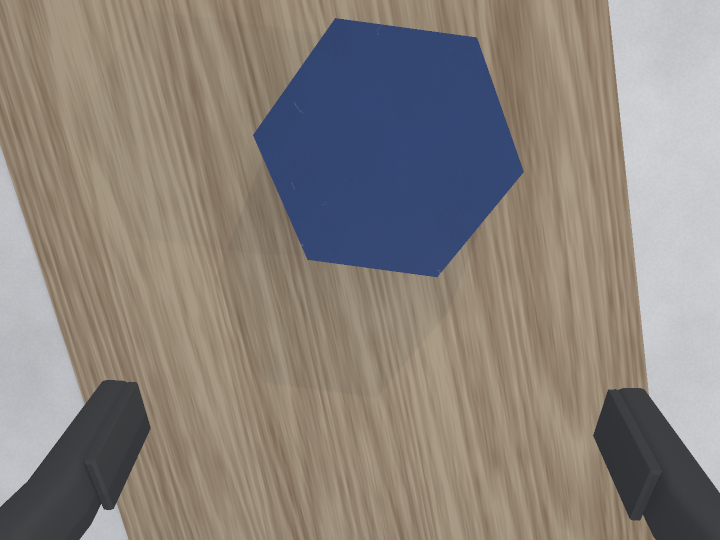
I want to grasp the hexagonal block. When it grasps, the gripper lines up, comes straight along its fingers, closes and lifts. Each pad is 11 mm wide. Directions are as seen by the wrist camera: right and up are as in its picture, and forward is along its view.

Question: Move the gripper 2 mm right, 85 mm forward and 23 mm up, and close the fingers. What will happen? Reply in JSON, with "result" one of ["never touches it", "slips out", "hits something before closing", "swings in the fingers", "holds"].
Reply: {"result": "slips out"}

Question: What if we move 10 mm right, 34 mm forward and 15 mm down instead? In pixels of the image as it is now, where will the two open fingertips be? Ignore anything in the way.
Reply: (243, 430) and (574, 436)

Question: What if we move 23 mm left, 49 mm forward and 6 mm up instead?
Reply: (133, 333) and (427, 337)

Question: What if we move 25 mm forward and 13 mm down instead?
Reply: (190, 436) and (546, 442)
